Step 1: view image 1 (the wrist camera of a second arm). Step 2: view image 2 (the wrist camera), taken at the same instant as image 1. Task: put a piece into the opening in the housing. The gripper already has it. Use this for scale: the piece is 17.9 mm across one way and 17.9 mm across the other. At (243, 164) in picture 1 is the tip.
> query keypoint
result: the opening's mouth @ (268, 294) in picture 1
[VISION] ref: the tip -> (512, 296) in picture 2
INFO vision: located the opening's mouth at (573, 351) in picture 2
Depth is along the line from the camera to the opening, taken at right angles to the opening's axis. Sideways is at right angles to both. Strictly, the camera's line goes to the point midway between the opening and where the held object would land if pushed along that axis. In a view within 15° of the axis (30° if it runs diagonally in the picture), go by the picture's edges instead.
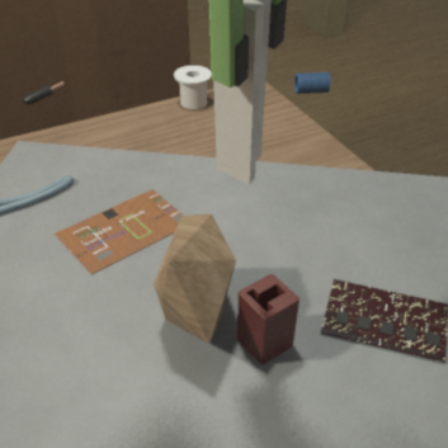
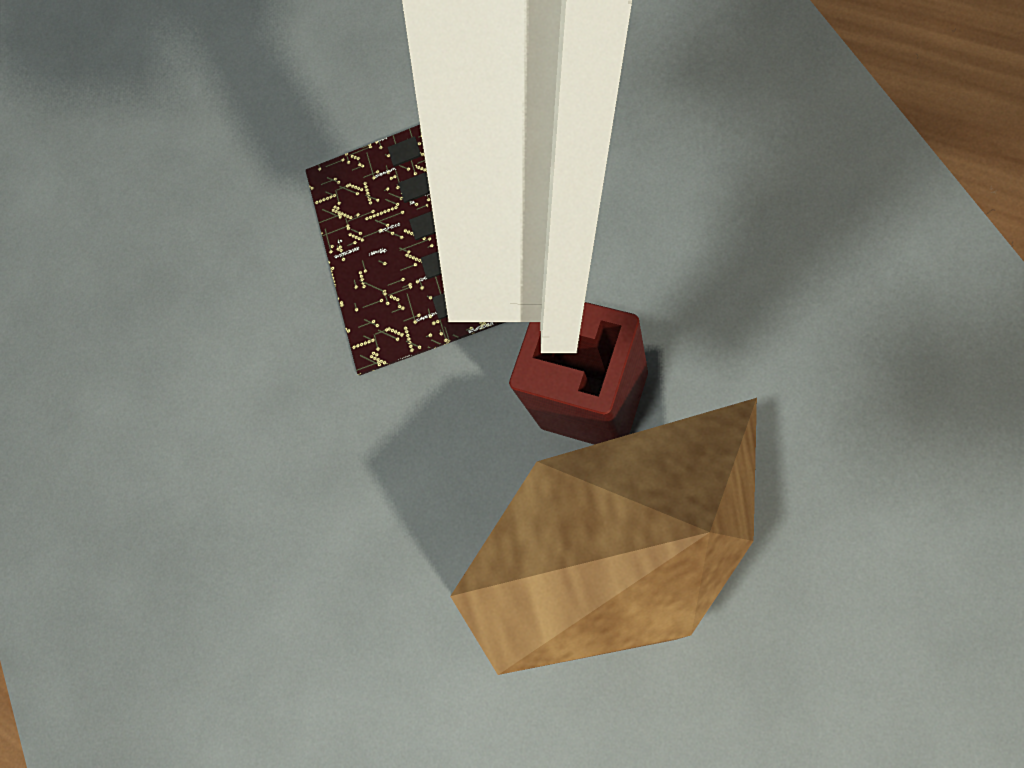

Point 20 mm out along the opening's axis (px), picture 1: (271, 269)
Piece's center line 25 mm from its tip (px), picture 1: (244, 124)
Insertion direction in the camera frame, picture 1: [-0.01, 0.70, 0.71]
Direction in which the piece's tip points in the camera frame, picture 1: [-0.01, 0.52, 0.86]
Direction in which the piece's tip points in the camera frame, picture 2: [0.00, 0.40, 0.92]
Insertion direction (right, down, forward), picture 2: [0.20, 0.28, 0.94]
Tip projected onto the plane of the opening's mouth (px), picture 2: (580, 425)
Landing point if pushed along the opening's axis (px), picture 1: (240, 282)
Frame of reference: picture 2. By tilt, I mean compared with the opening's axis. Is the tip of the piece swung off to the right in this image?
No.
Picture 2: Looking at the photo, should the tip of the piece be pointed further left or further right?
It should be pointed further right.
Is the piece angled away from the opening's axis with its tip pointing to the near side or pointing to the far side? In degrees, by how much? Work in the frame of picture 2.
2.3° to the near side
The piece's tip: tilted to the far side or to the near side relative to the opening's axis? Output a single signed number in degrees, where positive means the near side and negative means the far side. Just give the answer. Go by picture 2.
2.3
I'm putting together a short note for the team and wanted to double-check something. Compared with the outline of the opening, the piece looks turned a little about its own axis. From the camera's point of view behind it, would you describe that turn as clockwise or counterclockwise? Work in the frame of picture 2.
Counterclockwise
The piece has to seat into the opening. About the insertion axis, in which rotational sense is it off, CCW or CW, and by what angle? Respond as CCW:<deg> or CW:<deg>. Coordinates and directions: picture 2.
CCW:19.6
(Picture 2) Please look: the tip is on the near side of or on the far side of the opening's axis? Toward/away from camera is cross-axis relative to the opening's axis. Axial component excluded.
Near side
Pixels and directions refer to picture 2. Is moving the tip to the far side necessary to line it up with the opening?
Yes
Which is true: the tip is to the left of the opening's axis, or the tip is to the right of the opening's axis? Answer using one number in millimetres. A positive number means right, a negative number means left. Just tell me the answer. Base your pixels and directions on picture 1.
-16.4
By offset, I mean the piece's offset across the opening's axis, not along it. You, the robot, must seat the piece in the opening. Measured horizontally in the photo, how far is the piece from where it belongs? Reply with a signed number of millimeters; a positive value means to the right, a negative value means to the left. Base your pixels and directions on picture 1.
-16.4 mm
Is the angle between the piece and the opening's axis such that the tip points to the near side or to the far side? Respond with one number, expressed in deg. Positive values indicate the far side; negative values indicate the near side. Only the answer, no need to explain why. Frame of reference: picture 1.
13.5
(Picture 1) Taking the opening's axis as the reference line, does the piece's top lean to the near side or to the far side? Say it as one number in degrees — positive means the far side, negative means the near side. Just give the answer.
-13.5
